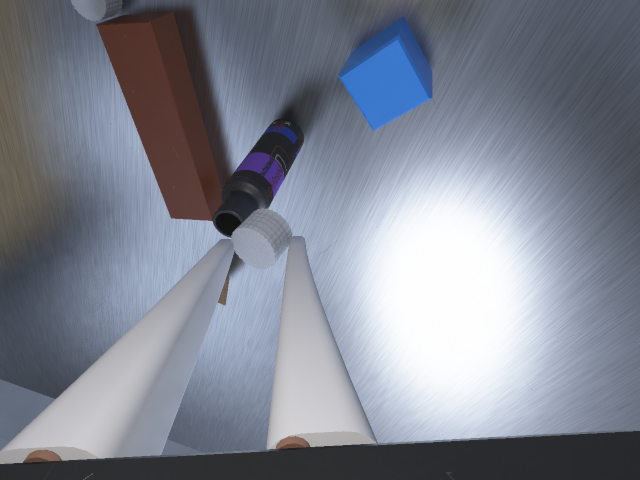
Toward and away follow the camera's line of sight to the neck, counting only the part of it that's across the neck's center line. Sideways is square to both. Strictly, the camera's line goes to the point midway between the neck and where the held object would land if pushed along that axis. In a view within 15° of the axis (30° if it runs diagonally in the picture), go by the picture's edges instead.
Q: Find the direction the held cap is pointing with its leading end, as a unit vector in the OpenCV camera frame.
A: [0.42, -0.57, 0.71]

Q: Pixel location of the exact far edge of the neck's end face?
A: x=223, y=235

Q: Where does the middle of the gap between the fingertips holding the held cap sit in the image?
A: x=262, y=243

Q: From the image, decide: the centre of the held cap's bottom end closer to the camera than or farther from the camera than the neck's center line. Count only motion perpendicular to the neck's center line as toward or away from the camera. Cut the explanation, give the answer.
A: closer

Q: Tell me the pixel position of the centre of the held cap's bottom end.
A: x=271, y=229

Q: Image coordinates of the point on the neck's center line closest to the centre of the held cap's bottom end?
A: x=226, y=227

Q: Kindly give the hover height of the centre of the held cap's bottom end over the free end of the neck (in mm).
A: 2.5

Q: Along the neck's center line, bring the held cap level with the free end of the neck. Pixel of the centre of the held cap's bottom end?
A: x=272, y=225

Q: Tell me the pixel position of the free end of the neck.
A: x=229, y=224

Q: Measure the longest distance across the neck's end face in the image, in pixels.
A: 36

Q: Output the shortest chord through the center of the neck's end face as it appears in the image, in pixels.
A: 25

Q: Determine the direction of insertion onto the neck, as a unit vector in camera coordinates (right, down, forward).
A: [0.21, -0.62, 0.76]

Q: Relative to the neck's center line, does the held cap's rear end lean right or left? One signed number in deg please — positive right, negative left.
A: -11
